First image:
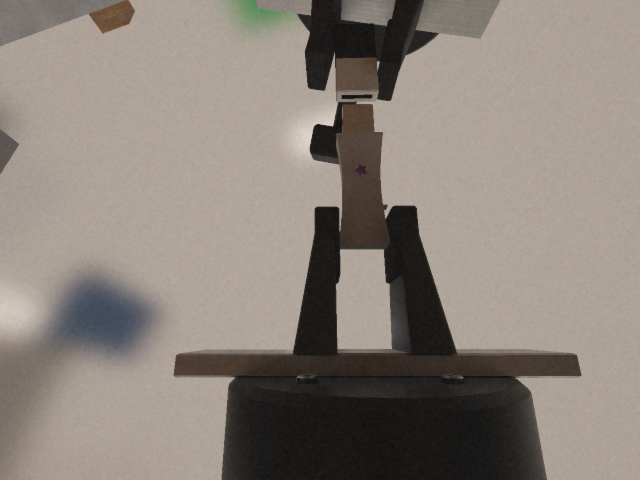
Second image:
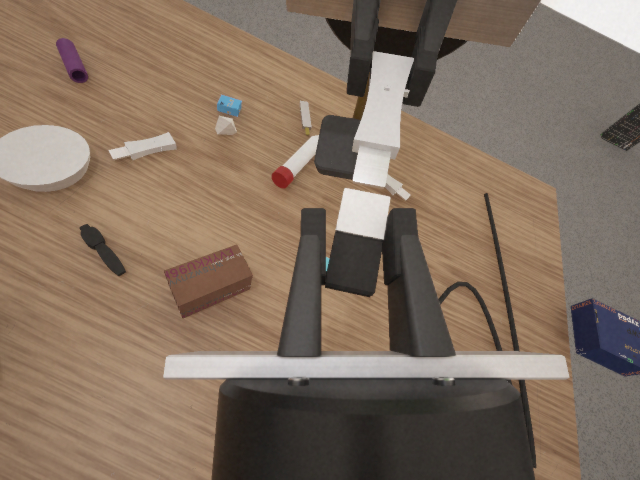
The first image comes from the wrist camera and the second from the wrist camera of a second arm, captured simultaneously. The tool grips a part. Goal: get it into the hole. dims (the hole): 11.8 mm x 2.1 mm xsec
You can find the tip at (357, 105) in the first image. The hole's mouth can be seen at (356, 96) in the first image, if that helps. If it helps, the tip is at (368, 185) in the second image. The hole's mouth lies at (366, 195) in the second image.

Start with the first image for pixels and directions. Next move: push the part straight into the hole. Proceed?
Yes. It's lined up and straight, so push it straight in.
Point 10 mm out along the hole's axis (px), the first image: (357, 118)
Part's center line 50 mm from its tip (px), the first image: (362, 230)
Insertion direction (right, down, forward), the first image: [0.00, -0.96, 0.29]
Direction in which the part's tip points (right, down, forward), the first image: [0.00, -0.96, 0.29]
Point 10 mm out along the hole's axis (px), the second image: (371, 170)
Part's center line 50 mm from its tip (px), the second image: (389, 73)
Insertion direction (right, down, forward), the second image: [-0.21, 0.93, -0.29]
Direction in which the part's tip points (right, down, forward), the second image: [-0.21, 0.93, -0.29]
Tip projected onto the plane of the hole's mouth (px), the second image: (366, 195)
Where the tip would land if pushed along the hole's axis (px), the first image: (356, 96)
